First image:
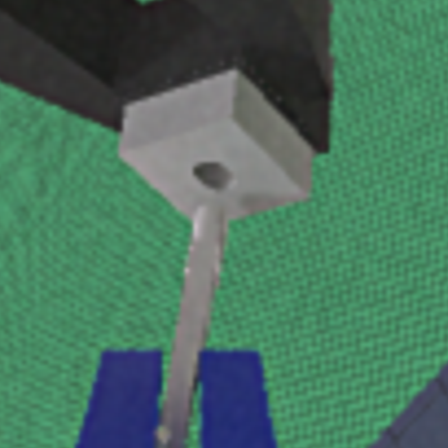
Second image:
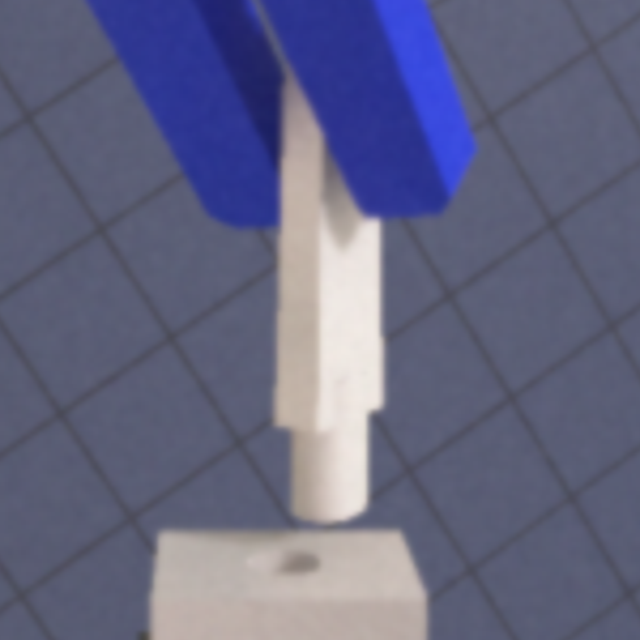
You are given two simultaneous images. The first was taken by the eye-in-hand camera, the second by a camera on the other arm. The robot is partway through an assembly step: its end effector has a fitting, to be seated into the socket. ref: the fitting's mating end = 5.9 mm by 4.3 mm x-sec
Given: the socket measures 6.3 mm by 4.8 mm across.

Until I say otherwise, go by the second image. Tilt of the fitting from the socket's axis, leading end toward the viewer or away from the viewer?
away

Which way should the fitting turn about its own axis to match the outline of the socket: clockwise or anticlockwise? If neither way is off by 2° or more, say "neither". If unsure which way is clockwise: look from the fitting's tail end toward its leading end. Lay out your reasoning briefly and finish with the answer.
Across its leading end, its midline runs from (302, 505) to (356, 515)
Matched to the socket, that would run from (297, 510) to (360, 510)
So it's rolled about 34° clockwise
So: anticlockwise

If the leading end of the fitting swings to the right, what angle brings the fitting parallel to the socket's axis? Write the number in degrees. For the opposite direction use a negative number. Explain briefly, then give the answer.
Leading end at (329, 510)
20 mm back along its center line: (330, 223)
If it were straight, that would be at (329, 220)
The difference has a component of 0.5 px to the right
At about 14.76 px/mm, that's 0.5 / 14.76 = 0.0 mm
Its tail end leans asin(0.0 / 20) = 0° that way
So: 0

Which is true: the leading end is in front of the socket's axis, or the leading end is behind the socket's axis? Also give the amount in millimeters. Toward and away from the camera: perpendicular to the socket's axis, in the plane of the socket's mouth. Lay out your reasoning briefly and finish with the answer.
The second image: leading end at (329, 510), socket at (284, 562)
The first image: leading end at (212, 217), socket at (214, 176)
Let g be the gap along the axis, d the offset away from the second image's camera, and s the offset to the right in the second image
s ≈ 3.0 mm
In the second image it looks 3.5 mm out along the axis: 0.97 g + 0.24 d = 3.5
In the first image it looks 0.4 mm across the axis (right is positive): 0.57 d - 0.82 s = 0.4
Solving: g = 2.4 mm, d = 5.0 mm
So: behind, 5.0 mm

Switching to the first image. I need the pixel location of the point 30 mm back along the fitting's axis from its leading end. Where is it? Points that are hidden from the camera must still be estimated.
(175, 425)

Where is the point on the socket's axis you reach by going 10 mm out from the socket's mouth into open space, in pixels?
(206, 243)

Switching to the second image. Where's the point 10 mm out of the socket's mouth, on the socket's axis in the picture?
(284, 412)

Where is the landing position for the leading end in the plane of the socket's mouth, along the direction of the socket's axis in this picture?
(328, 544)

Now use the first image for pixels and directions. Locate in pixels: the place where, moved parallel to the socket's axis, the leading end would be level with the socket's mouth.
(214, 202)

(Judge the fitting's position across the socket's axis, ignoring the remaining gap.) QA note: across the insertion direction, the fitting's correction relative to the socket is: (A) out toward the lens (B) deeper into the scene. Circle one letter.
A
